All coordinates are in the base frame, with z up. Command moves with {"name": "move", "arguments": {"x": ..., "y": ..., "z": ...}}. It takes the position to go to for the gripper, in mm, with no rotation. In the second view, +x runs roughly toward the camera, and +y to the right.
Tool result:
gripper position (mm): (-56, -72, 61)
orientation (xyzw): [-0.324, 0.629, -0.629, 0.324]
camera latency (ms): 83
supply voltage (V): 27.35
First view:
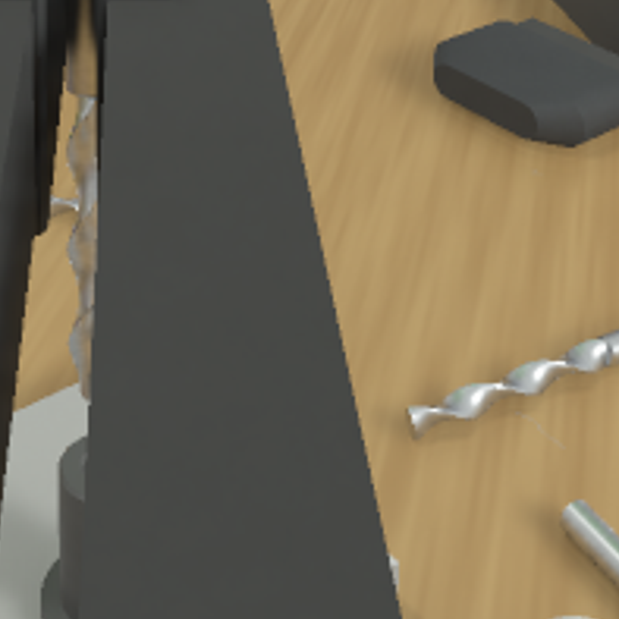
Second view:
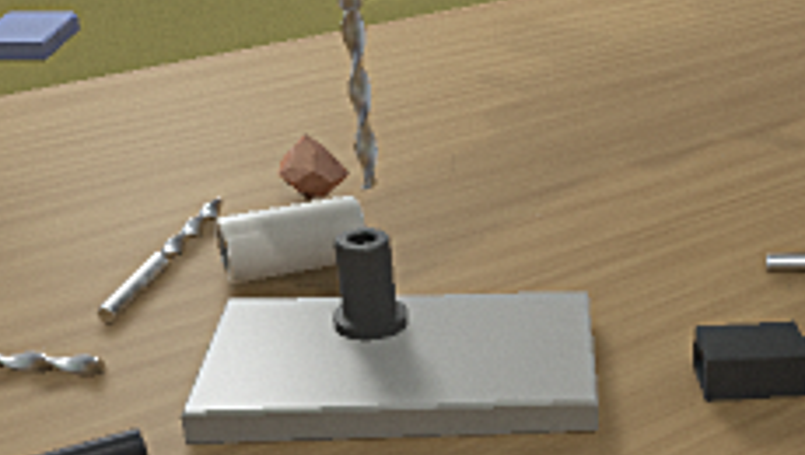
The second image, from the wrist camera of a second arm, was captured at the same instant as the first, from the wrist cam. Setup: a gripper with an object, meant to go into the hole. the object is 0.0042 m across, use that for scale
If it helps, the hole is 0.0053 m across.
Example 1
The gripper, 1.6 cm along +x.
{"name": "move", "arguments": {"x": -40, "y": -72, "z": 61}}
